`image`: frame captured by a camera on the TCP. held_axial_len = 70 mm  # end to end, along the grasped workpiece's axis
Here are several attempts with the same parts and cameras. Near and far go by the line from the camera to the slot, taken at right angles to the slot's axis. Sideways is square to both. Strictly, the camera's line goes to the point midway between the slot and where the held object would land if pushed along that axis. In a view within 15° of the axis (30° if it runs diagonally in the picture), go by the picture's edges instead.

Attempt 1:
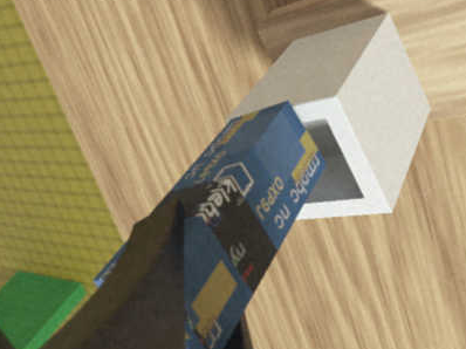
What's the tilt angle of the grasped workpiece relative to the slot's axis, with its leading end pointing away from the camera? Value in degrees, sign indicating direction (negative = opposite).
0

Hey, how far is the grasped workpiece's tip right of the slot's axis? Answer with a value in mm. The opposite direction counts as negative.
-11.0

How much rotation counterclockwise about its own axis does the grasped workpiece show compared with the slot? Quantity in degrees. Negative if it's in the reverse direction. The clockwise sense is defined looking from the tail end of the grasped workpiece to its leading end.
+5

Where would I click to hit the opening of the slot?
(304, 164)

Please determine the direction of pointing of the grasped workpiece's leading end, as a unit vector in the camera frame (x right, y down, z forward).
[0.47, -0.43, 0.77]

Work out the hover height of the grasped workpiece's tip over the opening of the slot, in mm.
1.0

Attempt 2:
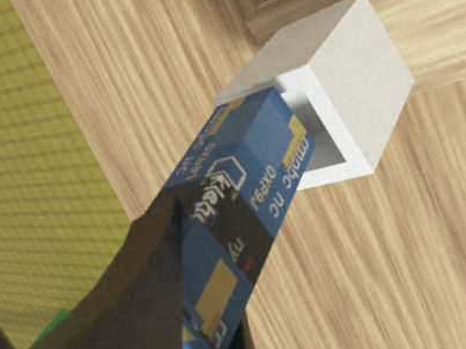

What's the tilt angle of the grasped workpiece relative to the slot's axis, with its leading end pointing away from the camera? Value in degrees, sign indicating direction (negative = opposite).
-2

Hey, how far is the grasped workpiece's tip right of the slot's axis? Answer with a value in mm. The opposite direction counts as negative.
-8.0

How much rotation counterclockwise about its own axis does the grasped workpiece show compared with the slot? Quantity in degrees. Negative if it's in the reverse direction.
-1

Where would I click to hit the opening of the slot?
(288, 135)

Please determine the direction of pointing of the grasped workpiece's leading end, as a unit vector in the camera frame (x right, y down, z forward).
[0.40, -0.52, 0.76]

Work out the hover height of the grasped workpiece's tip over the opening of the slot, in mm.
10.5

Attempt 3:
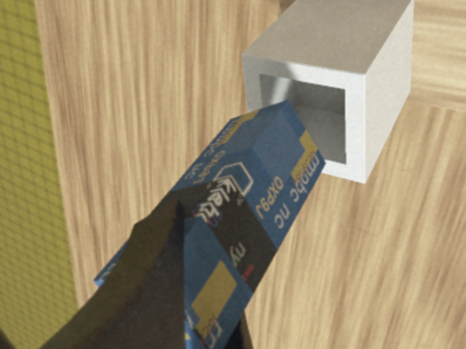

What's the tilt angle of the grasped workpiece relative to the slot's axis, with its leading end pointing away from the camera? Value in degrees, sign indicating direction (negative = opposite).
+1

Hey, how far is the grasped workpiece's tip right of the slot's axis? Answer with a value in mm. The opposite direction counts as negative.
-2.6

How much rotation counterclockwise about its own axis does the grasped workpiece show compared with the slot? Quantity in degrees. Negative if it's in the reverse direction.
+29

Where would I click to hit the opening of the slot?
(302, 119)

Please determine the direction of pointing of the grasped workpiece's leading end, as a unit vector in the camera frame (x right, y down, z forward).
[0.47, -0.44, 0.77]

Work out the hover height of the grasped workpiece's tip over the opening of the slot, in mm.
13.3

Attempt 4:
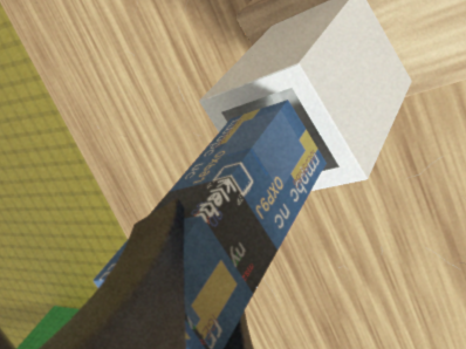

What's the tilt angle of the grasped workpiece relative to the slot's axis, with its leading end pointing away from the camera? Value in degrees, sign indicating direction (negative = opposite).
0

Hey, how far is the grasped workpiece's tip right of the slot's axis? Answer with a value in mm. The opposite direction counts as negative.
0.0

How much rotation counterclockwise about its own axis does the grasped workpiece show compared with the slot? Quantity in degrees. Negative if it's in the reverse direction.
0

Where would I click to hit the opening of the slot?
(278, 138)

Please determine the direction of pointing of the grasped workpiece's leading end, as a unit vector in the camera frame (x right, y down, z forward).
[0.47, -0.44, 0.77]

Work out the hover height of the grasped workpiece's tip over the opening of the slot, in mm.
0.7

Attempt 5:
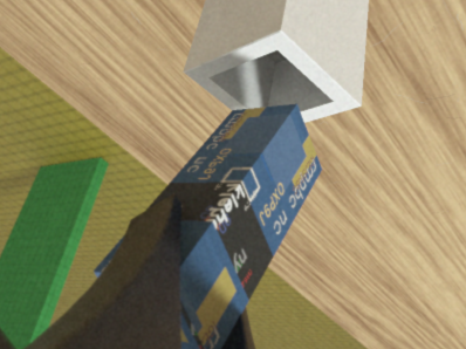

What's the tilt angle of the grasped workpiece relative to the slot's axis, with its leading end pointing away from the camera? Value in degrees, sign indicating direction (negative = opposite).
+19

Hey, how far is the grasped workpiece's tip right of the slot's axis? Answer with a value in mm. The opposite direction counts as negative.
+4.8

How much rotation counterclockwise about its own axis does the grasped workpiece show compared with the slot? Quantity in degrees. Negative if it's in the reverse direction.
-12

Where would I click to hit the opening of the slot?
(270, 89)

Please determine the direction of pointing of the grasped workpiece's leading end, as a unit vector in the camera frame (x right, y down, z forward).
[0.47, -0.44, 0.77]

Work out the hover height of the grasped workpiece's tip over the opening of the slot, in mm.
15.0
